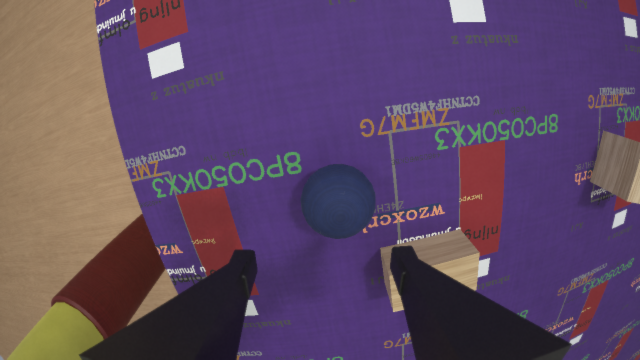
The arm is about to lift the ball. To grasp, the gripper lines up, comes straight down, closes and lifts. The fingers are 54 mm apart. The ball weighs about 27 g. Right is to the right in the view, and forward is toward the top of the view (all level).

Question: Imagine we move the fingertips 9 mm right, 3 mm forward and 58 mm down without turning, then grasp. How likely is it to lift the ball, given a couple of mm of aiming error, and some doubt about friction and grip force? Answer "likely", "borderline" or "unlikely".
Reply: borderline

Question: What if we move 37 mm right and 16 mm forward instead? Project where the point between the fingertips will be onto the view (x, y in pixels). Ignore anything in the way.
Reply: (418, 224)

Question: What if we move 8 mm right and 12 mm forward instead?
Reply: (343, 235)

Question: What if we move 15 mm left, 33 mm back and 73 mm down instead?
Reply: (298, 240)

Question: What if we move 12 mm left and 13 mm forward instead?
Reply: (292, 232)

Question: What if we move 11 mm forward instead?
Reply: (323, 237)

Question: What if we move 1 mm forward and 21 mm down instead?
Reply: (322, 232)

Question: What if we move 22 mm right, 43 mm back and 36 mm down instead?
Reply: (361, 285)

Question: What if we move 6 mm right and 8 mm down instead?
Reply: (336, 249)
